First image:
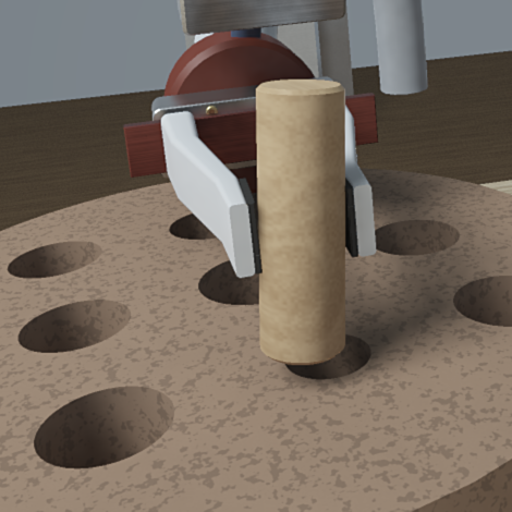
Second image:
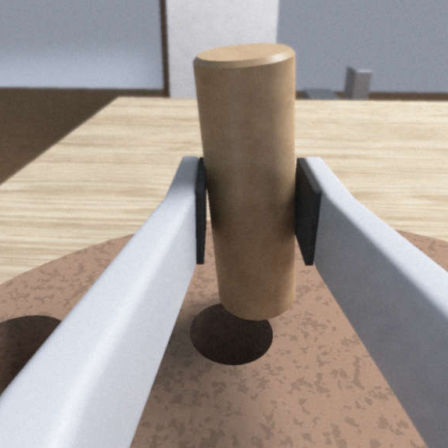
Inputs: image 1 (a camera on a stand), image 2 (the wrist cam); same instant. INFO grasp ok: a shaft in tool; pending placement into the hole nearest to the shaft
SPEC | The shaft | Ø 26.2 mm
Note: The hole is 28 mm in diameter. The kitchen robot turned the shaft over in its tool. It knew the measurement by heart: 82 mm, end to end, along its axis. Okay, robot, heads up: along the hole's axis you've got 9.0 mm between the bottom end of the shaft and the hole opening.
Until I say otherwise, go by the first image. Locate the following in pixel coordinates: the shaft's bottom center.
[302, 347]

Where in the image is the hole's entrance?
[327, 355]

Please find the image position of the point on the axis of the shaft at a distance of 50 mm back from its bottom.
[301, 189]

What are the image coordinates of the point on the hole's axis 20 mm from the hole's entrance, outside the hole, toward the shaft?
[322, 298]

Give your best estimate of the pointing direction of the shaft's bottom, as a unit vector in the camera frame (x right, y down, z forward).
[0.00, 0.99, 0.14]

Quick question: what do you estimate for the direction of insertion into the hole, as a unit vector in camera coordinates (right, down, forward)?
[0.07, 0.97, 0.22]

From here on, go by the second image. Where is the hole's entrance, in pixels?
[231, 331]

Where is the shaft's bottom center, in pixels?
[256, 294]

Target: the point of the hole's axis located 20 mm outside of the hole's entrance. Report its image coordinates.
[232, 282]

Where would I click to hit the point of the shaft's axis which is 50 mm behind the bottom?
[249, 163]

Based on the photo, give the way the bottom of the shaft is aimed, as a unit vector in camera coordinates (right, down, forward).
[0.10, 0.89, 0.45]

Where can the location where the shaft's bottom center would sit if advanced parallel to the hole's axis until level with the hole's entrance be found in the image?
[255, 314]

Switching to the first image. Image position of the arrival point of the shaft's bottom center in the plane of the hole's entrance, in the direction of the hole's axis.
[305, 373]

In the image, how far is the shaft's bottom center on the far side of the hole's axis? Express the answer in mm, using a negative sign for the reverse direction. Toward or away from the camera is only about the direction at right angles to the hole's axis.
-9.3

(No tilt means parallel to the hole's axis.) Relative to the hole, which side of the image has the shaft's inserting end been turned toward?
Left

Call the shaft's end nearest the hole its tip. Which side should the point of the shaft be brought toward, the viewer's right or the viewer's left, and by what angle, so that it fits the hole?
The viewer's right, 5°

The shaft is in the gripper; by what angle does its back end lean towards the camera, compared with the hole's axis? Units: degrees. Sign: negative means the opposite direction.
-4

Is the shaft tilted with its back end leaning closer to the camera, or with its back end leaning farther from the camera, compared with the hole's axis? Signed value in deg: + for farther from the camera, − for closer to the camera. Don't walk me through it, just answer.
4

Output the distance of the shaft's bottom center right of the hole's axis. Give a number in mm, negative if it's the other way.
-7.6

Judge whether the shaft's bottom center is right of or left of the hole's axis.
left
